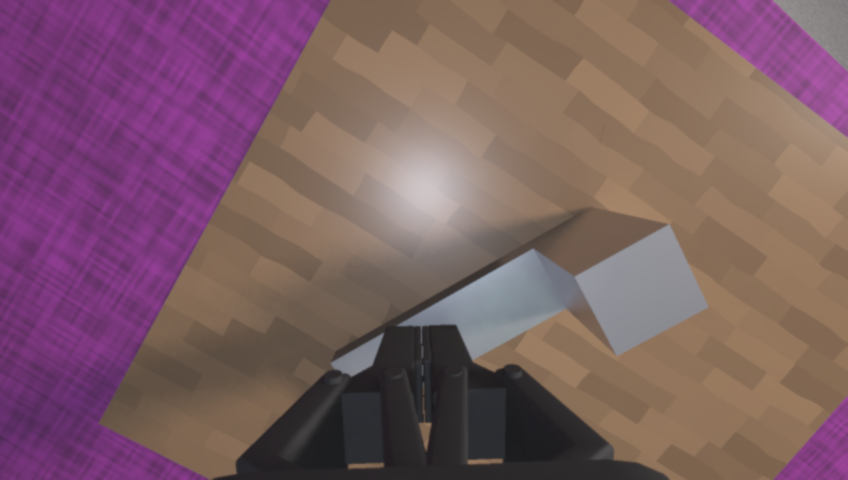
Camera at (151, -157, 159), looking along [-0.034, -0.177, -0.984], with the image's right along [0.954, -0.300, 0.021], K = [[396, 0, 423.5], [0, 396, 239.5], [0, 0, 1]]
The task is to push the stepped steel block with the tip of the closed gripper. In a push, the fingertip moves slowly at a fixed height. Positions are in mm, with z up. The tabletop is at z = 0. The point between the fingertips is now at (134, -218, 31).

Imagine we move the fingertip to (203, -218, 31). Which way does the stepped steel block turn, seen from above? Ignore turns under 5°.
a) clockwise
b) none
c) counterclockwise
b
